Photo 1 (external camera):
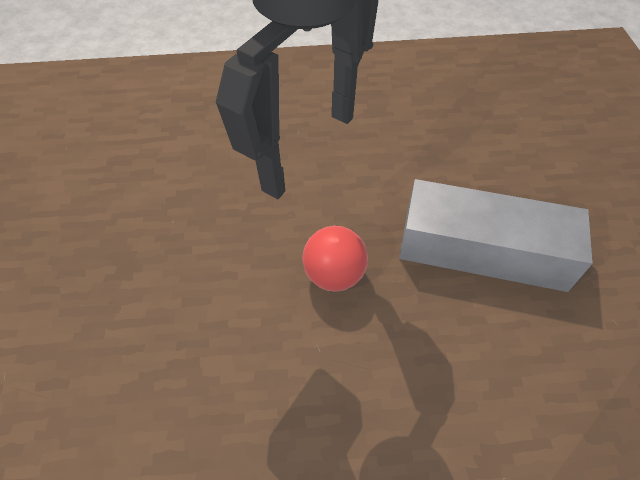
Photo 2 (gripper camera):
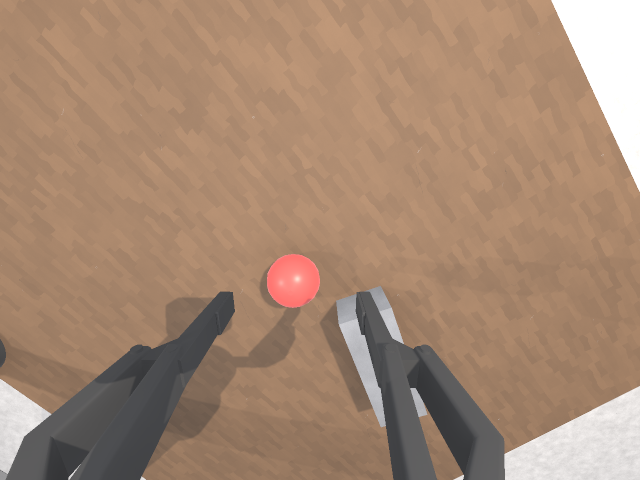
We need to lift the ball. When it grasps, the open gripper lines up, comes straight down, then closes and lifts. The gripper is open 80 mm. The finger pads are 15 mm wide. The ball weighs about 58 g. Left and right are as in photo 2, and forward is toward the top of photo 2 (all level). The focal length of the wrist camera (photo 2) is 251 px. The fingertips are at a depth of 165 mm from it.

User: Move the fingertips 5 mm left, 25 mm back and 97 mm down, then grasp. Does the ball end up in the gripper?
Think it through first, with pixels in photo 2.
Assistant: Open fingertips: [262, 275] and [338, 275]
Their height above the table: 33 mm
Way in: clear.
The fingers overlap it by 24 mm from their tips.
Width at the pads: 55 mm
Once gripped, the pads press on it about 15° from head-on.
Weight: about 58 g
Center of mass: [293, 280], 8 mm horizontally from the middle of where it's gripped
The pads can hold that.
Answer: Yes

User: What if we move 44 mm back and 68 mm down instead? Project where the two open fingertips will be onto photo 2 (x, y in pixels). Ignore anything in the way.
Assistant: [261, 305] and [344, 305]

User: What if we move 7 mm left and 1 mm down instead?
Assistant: [224, 301] and [345, 301]
